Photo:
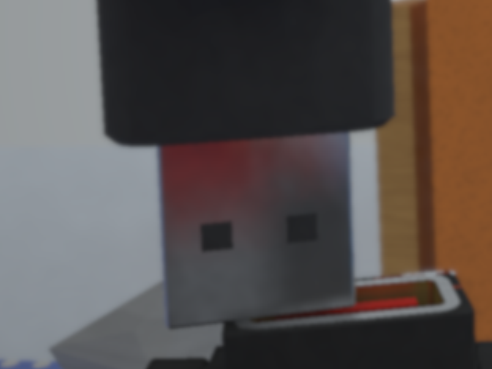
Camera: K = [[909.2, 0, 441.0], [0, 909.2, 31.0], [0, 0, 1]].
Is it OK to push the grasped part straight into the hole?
No. Roll the grasped part 5 degrees clockwise, as seen from its tail end. Move the grasped part 0.57 cm right. Then push it straight in.
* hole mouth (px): (347, 300)
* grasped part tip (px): (261, 306)
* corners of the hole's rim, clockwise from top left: (252, 295), (434, 279), (447, 305), (249, 324)
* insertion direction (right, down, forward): [0.03, 1.00, 0.07]
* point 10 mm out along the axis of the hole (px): (341, 153)
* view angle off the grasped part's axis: 69 degrees
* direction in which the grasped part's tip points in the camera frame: [0.02, 1.00, 0.09]
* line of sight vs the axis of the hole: 70 degrees
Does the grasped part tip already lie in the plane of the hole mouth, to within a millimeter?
yes
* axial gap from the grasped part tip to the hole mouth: 0.02 cm
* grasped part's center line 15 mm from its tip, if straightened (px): (250, 80)
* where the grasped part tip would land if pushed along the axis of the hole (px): (261, 309)
